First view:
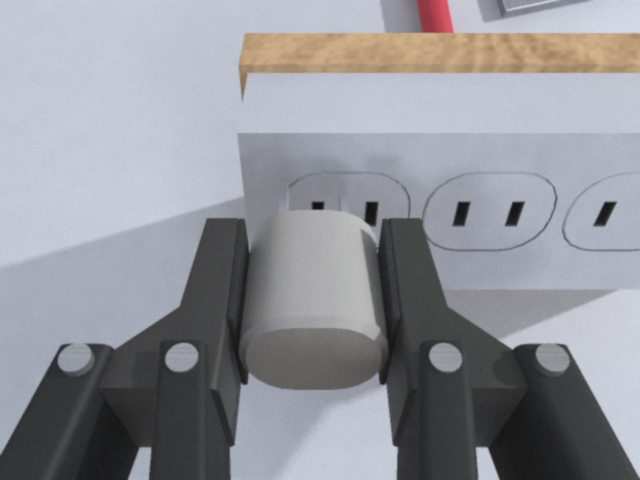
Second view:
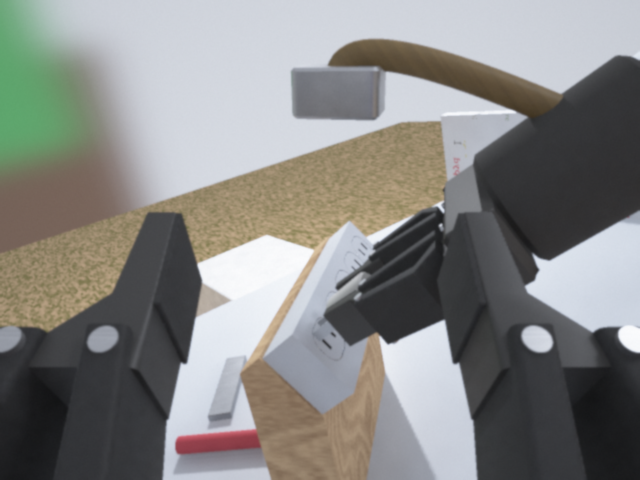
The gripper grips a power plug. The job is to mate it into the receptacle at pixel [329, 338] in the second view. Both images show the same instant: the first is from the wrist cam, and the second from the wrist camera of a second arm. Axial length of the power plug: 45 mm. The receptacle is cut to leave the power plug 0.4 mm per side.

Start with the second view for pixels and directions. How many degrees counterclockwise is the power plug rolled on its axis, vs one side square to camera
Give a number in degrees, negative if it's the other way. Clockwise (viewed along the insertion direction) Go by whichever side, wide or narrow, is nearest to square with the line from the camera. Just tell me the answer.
+16

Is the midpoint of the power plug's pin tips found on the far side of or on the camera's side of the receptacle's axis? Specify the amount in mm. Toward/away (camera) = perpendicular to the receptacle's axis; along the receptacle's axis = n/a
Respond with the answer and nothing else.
10 mm to the camera's side

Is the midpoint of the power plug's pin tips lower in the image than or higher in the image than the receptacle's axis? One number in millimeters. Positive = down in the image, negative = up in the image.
-7

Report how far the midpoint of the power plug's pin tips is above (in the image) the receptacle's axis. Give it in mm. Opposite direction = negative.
+7
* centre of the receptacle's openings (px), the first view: (344, 214)
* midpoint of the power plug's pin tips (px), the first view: (313, 189)
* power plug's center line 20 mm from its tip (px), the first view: (313, 253)
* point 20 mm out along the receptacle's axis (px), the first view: (348, 275)
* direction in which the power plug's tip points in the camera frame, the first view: [0.00, -0.70, 0.71]
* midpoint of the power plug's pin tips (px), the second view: (318, 331)
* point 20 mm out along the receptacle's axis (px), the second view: (352, 320)
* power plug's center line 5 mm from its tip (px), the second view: (324, 326)
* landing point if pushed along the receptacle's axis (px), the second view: (315, 334)
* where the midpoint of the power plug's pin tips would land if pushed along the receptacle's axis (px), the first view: (313, 181)
